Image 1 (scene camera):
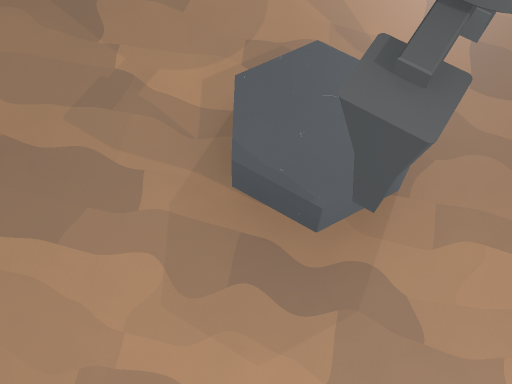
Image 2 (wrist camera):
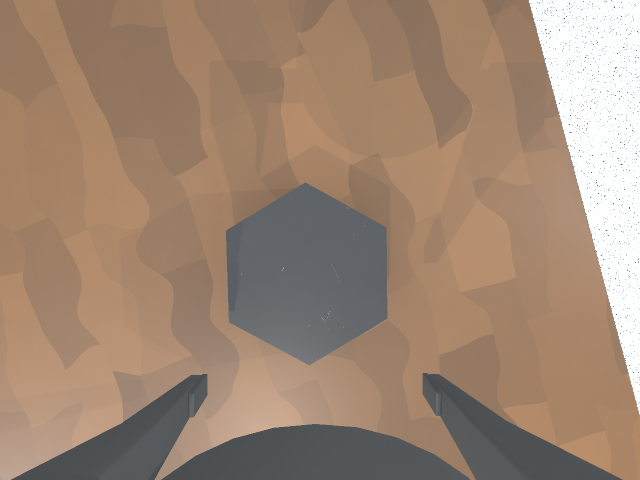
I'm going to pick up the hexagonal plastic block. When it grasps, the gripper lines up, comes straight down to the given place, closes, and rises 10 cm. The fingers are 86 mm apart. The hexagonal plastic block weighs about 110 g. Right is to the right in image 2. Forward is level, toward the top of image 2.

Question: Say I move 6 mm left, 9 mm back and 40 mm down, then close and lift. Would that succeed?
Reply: No.

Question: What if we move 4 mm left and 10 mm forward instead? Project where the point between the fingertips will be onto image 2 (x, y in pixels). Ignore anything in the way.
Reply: [305, 359]

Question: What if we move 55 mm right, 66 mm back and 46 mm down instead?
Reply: [417, 465]
